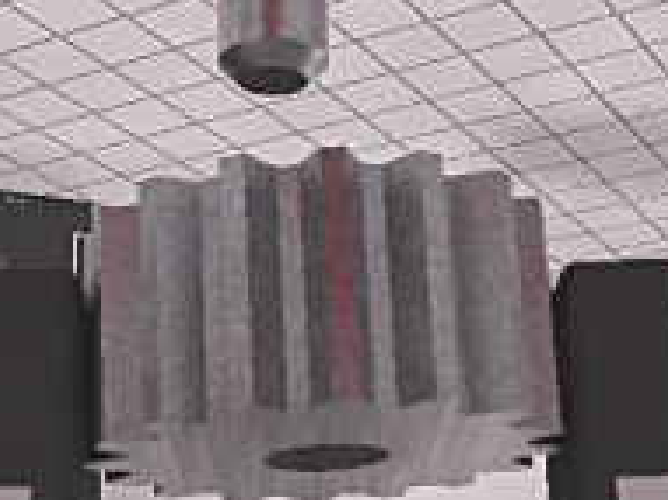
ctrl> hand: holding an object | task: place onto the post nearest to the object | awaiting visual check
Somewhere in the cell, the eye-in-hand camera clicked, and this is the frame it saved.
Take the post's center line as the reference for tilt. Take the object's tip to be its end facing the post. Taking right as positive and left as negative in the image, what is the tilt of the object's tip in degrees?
-2°
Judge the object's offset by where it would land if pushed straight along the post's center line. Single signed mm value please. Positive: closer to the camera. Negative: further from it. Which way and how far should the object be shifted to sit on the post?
-1.4
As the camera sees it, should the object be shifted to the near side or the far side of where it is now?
the far side
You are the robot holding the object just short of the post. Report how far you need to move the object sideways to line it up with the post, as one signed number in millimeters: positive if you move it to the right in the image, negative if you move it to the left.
-2.8 mm
